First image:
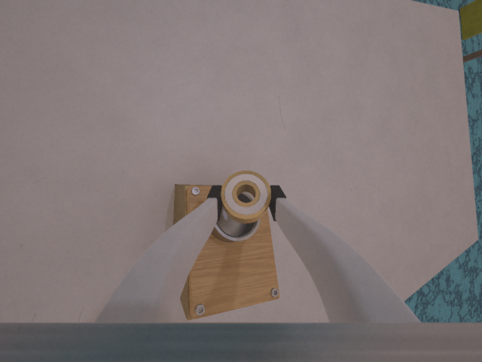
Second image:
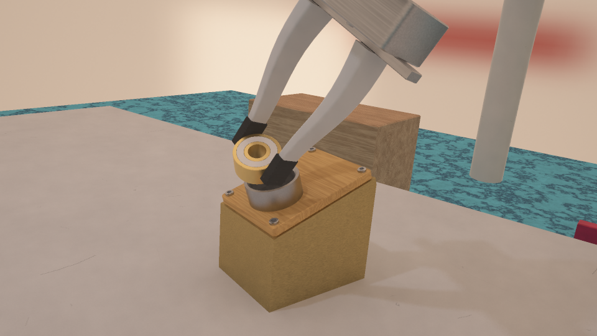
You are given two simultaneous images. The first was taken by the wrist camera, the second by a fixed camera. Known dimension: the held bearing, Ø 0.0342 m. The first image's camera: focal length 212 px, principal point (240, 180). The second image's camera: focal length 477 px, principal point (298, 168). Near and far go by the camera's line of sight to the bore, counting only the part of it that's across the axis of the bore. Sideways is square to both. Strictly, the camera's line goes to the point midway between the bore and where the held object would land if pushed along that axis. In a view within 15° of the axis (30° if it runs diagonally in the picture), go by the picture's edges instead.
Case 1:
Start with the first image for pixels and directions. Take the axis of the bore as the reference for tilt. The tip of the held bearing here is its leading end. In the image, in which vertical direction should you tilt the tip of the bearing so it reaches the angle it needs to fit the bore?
Up
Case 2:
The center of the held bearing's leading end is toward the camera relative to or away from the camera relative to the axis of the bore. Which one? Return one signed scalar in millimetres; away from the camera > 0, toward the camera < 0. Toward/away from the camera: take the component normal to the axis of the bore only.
4.7
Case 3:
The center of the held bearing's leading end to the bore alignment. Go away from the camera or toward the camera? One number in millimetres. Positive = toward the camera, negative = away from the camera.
4.7
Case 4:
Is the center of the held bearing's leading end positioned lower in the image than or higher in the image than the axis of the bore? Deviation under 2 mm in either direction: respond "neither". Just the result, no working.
higher
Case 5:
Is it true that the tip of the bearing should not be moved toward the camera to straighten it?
No
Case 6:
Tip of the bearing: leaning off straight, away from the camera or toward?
Away
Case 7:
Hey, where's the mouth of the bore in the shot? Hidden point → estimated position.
(237, 213)
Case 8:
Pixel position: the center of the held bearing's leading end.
(245, 200)
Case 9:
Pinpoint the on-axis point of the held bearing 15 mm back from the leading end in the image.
(246, 193)
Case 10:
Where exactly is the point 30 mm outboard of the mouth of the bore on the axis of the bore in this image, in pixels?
(255, 204)
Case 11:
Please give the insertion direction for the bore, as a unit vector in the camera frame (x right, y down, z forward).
[-0.42, 0.31, 0.85]
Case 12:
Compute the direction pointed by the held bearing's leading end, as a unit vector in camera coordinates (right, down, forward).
[0.00, 0.37, 0.93]
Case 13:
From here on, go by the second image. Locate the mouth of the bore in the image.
(271, 176)
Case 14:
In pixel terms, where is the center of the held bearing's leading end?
(258, 165)
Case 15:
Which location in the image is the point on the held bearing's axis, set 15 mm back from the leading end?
(257, 151)
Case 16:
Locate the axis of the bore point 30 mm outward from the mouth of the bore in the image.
(262, 140)
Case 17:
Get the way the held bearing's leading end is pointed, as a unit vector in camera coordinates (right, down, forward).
[-0.02, 0.64, 0.77]
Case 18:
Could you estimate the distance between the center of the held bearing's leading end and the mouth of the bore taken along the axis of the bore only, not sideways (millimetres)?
12.5 mm
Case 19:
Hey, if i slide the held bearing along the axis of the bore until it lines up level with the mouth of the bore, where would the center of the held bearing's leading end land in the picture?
(261, 180)
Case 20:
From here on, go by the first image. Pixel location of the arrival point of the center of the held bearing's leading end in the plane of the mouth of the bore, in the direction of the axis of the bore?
(238, 203)
